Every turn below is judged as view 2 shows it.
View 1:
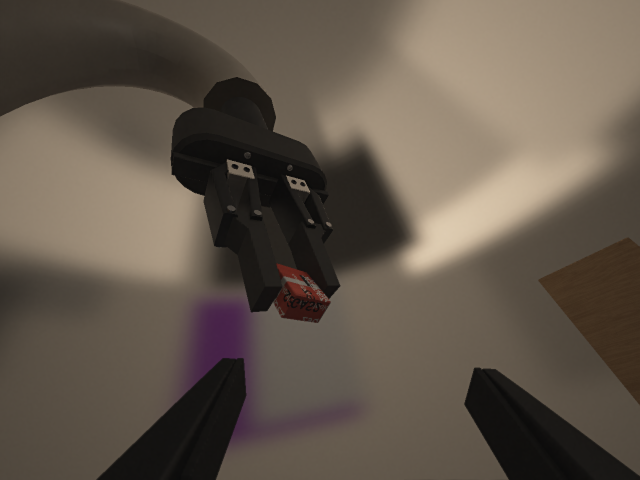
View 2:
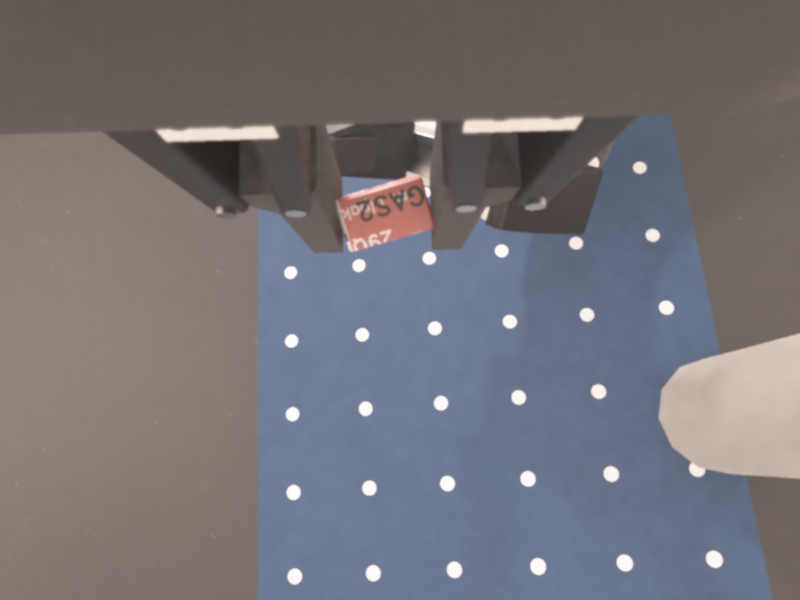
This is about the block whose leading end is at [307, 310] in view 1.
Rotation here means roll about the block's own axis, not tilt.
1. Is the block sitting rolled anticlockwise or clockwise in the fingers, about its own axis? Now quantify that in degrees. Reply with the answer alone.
Anticlockwise, 14.5 deg
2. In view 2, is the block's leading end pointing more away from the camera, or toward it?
Away
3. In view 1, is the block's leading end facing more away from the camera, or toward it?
Toward
